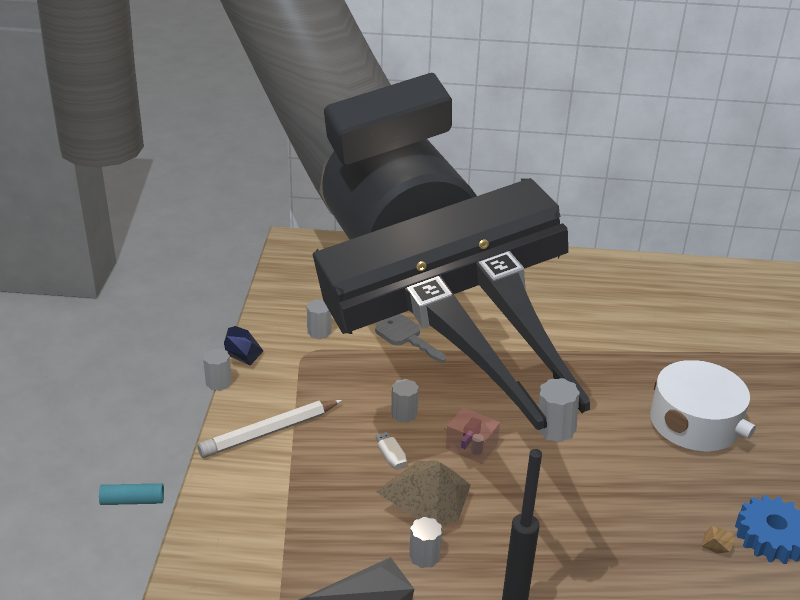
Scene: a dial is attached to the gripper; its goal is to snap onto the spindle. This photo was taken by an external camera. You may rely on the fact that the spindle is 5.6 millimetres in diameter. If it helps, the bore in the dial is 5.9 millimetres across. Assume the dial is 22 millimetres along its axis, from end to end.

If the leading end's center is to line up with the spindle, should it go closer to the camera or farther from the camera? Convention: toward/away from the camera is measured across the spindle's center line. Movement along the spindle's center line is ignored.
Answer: farther

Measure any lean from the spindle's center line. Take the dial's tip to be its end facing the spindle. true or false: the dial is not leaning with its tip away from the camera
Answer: false

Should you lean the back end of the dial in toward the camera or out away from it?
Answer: away

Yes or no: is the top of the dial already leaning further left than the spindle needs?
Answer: yes
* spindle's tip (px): (535, 453)
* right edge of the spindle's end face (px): (542, 454)
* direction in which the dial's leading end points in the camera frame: [0.04, 0.79, 0.61]
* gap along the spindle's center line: 18 mm
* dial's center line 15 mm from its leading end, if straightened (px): (560, 402)
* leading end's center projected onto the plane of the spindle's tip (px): (552, 459)
